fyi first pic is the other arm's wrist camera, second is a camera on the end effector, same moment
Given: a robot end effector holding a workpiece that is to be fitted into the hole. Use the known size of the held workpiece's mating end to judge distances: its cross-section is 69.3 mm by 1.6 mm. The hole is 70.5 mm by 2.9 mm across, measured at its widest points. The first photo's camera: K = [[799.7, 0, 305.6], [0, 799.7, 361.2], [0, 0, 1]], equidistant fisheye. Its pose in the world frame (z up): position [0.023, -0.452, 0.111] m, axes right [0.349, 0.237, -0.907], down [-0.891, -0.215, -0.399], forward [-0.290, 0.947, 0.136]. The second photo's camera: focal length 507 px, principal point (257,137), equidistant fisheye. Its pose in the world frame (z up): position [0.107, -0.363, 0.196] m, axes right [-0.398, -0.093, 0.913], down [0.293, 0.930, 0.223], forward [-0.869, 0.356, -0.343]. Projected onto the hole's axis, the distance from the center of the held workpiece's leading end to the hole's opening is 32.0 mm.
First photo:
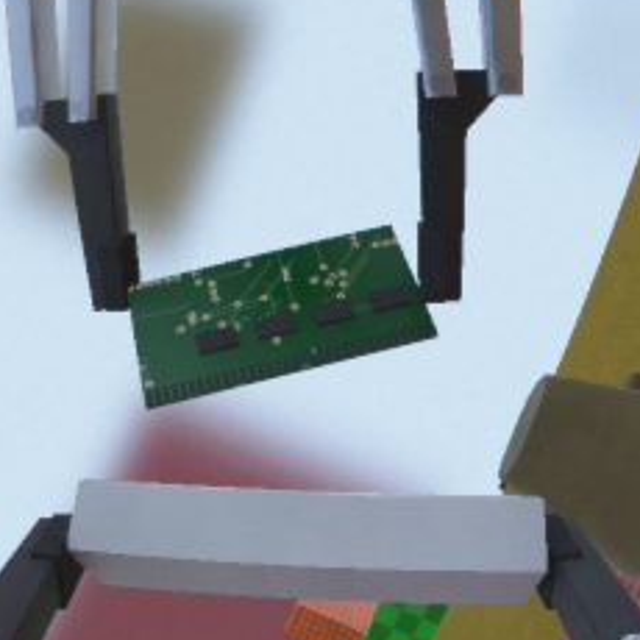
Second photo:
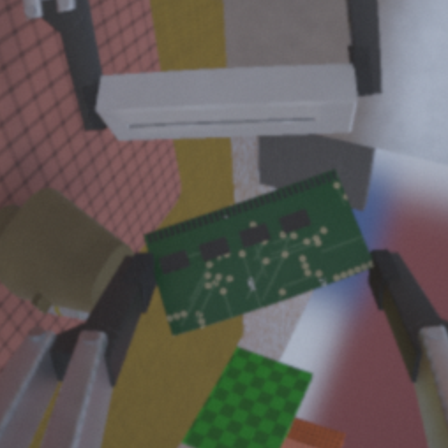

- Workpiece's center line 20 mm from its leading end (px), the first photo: (274,304)
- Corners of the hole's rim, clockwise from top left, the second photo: (126,124), (313,117), (313,121), (128,128)
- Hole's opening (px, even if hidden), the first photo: (324,511)

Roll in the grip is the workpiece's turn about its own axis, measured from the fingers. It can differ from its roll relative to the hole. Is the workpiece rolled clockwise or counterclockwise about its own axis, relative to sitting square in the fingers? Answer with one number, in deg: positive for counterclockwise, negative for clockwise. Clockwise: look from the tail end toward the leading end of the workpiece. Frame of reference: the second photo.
4
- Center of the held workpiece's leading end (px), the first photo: (294,372)
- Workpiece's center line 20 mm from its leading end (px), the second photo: (258,257)
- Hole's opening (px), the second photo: (218,123)
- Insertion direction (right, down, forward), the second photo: [0.00, -0.91, 0.42]
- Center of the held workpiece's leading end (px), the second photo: (239,202)
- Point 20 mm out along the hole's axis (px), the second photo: (216,173)
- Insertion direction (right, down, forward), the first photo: [-0.07, 0.85, -0.52]
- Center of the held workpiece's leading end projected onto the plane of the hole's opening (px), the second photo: (240,118)
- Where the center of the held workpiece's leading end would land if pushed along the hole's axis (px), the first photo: (283,504)
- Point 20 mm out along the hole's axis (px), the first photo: (329,426)
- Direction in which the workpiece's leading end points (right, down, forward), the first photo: [0.25, 0.80, -0.54]

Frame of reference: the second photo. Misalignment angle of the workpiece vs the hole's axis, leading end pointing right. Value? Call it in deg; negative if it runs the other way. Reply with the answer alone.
-18

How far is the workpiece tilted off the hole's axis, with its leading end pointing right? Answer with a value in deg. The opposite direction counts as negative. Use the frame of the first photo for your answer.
18
